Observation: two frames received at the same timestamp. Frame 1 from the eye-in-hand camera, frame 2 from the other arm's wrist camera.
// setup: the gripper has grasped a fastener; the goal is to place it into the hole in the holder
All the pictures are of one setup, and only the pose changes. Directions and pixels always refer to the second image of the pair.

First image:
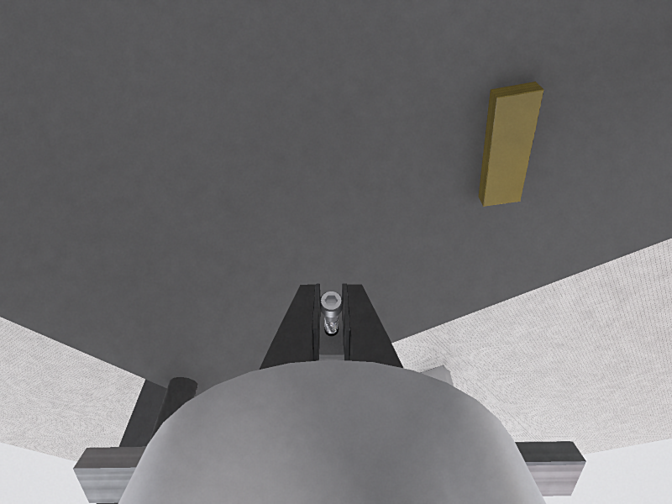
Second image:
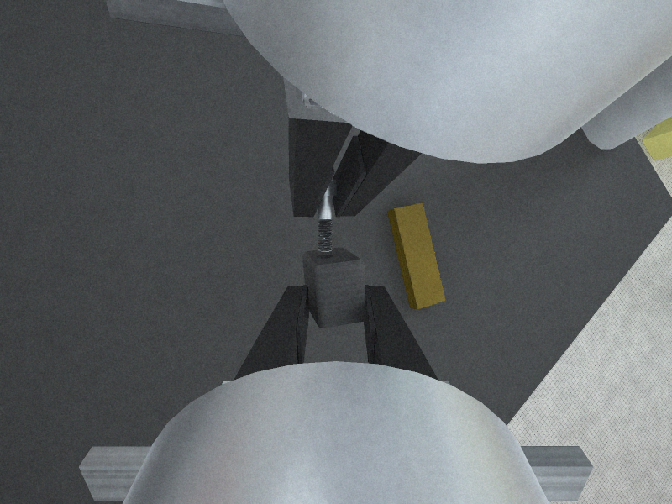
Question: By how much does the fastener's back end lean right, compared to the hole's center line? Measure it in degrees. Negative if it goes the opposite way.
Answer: 4

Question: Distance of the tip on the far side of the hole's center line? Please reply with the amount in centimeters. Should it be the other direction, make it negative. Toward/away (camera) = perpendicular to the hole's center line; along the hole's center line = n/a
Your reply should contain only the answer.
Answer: 0.00

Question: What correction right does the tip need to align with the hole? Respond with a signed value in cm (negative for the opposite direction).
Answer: -0.01

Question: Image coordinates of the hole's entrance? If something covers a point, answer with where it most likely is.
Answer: (325, 256)

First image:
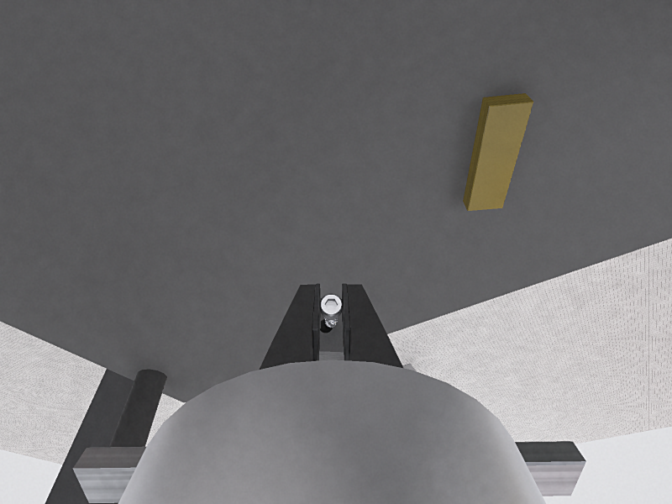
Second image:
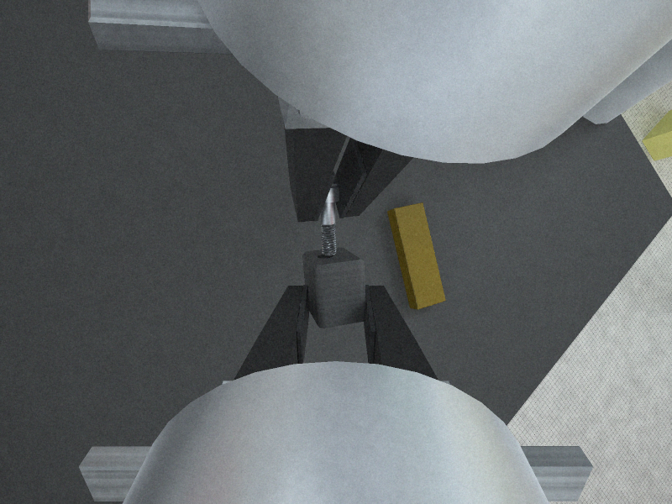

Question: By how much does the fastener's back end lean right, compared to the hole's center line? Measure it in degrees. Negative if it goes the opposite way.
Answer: 2

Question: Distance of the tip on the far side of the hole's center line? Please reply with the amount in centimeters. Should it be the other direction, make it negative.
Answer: 0.28

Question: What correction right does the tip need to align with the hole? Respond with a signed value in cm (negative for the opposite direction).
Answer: -0.17

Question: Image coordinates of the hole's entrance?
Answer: (325, 256)

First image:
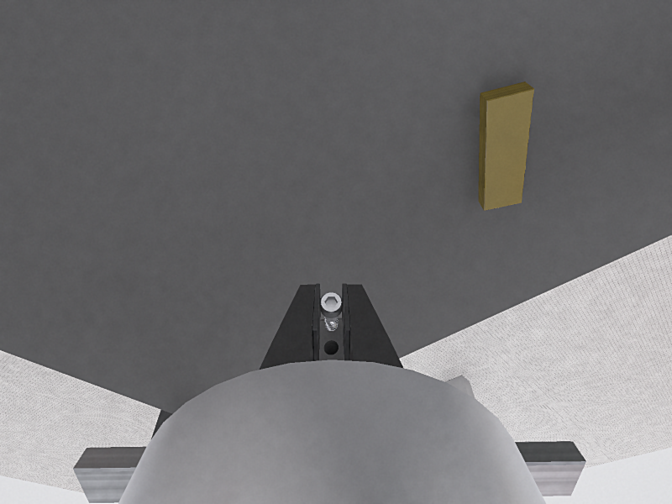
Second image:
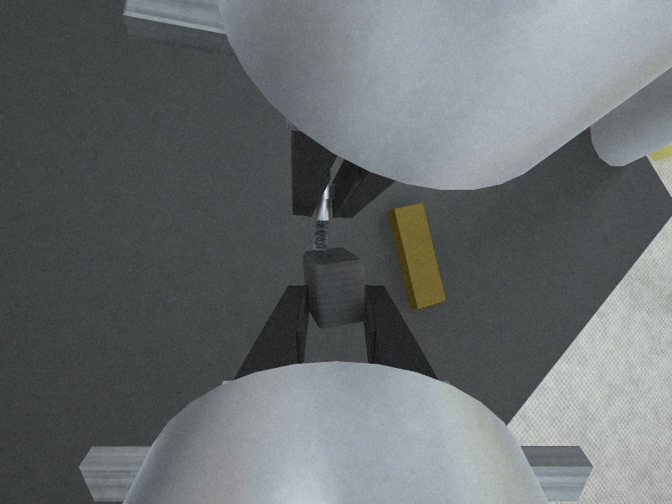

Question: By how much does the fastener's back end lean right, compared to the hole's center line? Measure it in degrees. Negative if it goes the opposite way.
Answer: 9

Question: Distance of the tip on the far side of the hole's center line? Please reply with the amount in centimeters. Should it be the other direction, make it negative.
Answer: 1.01

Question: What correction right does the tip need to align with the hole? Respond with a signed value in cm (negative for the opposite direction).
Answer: 0.20

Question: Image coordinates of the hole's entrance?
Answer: (325, 256)
